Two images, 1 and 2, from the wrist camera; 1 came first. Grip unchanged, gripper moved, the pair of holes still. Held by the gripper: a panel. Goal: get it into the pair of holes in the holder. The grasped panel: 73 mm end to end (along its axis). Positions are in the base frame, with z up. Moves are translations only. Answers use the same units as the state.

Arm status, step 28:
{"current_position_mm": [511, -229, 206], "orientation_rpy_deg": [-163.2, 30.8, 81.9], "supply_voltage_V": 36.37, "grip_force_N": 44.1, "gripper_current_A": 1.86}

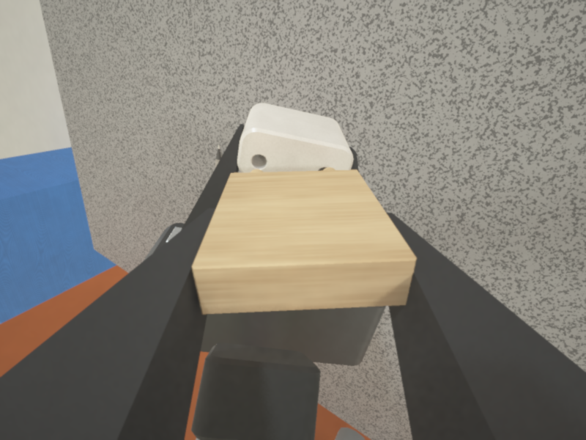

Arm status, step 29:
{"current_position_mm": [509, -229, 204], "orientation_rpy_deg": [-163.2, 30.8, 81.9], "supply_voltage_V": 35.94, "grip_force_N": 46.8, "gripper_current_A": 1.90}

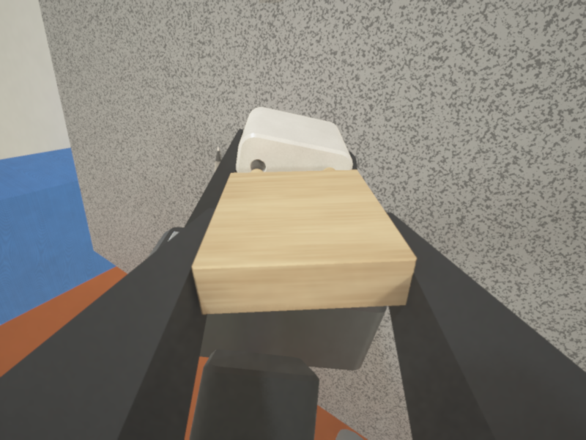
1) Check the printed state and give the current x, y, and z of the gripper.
[509, -229, 204]
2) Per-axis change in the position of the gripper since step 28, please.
[-2, 0, -2]
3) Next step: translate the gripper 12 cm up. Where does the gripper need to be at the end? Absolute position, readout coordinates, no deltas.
[509, -229, 324]
